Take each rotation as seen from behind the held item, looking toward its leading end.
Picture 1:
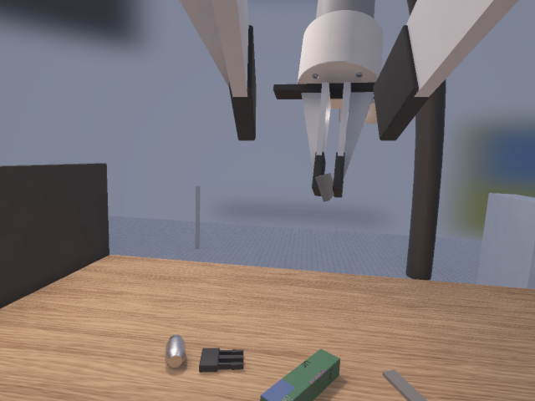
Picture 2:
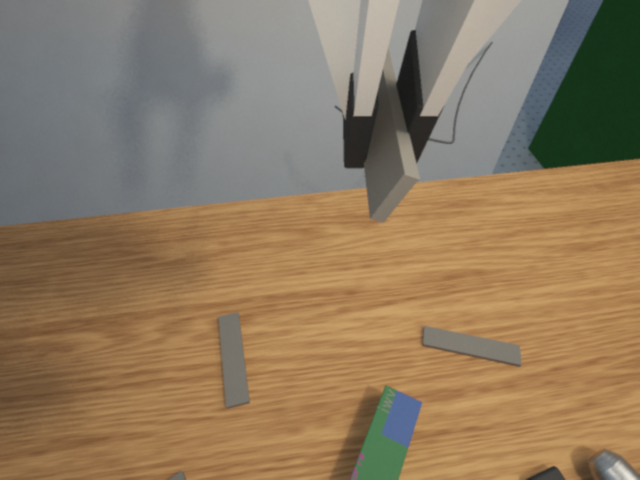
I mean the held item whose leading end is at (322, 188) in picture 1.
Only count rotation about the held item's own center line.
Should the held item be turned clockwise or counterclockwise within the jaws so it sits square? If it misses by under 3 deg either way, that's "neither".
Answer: Counterclockwise
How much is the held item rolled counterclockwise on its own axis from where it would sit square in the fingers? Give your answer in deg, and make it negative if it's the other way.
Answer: -22
